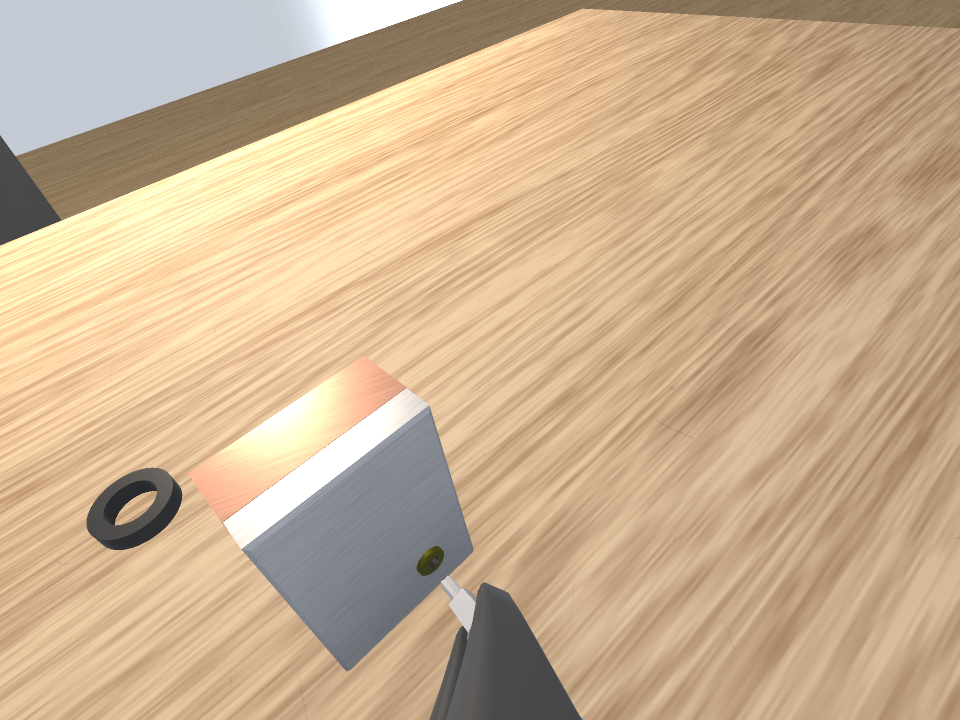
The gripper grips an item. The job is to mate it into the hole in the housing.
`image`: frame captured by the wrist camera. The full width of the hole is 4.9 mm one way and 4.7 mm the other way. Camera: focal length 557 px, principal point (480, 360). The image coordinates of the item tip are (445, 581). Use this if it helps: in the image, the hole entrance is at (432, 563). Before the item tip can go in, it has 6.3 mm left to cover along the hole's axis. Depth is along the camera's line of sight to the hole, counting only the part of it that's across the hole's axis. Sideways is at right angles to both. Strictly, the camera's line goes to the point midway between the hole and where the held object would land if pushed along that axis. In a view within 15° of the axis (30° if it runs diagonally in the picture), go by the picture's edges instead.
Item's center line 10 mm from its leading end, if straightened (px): (470, 606)
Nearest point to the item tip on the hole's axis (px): (447, 578)
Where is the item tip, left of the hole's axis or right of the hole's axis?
Left
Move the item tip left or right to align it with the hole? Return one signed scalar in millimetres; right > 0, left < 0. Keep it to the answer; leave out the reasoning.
+0.9
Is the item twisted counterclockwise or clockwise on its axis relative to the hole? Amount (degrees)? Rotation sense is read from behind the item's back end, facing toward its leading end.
Can't tell exactly from this view: probably between 17° counterclockwise and 48° counterclockwise. I'd look again from closer, or from another side.
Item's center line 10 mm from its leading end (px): (467, 607)
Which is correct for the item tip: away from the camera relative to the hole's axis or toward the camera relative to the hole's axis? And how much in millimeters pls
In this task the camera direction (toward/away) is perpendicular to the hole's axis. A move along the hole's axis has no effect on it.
0.4 mm away
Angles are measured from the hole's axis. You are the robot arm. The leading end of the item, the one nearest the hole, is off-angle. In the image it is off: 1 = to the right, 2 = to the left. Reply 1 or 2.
1
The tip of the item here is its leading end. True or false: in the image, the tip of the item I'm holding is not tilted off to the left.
True
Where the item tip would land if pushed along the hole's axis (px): (431, 566)
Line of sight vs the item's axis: 60°
